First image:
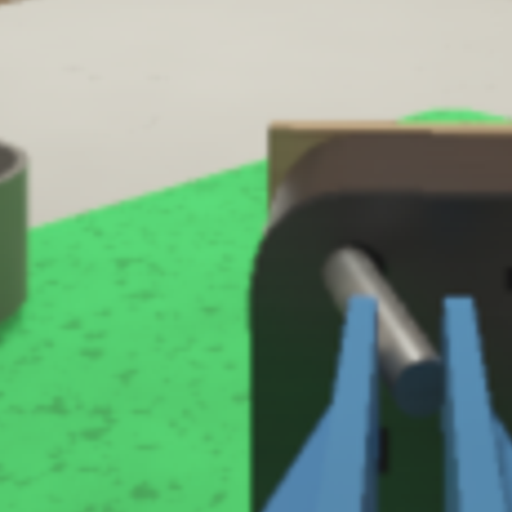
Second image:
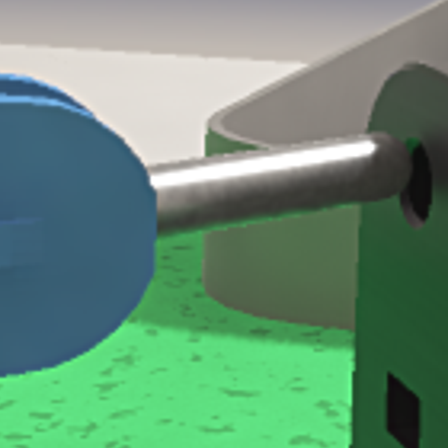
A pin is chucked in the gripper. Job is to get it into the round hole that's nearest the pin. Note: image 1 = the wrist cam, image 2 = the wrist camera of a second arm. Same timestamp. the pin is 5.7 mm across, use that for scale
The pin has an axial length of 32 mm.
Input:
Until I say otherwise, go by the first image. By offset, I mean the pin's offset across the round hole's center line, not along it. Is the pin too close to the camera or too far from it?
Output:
Too close
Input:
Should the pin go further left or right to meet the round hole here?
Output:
right
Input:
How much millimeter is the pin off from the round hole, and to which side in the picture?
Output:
2 mm to the left
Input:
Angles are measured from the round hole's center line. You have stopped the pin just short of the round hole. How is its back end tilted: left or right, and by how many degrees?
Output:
Right, 18°
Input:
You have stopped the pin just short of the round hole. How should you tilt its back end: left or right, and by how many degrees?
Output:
Left, 18°
